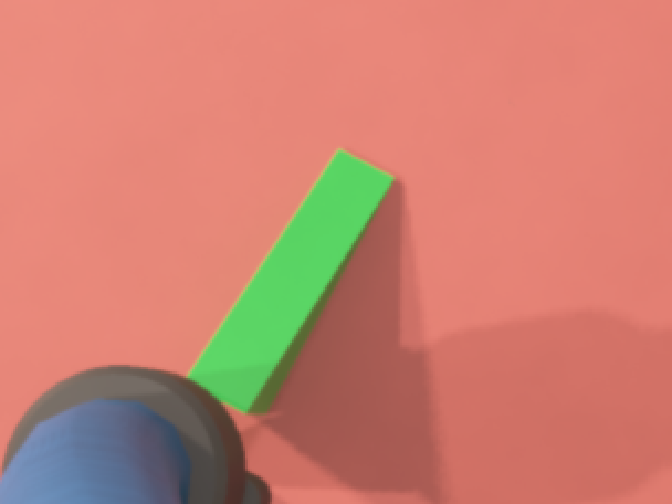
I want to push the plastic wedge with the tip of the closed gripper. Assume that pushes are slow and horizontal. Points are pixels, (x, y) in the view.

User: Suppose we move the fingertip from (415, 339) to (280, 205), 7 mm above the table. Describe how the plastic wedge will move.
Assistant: It slides, and turns counterclockwise by about 45° (seen from above).
